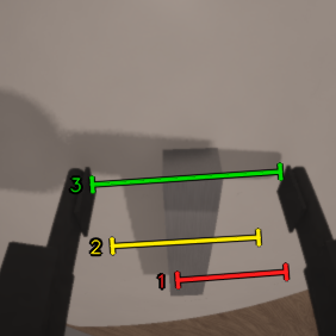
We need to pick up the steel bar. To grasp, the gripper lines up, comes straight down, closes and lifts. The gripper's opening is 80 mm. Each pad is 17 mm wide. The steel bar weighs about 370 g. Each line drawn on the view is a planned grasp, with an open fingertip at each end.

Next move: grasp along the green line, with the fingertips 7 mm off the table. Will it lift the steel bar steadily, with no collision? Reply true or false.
true
